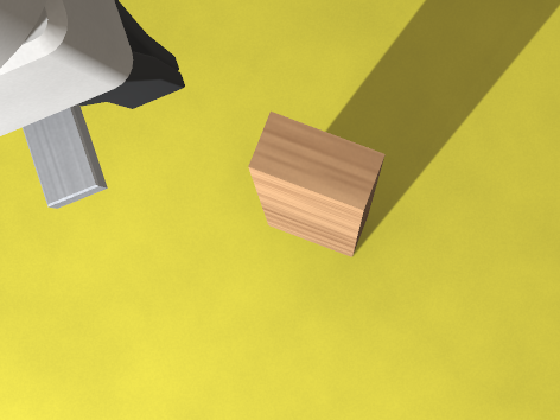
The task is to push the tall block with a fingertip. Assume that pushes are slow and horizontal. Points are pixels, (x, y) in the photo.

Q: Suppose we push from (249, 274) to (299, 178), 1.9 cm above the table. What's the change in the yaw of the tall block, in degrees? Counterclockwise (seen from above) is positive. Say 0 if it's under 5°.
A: -67
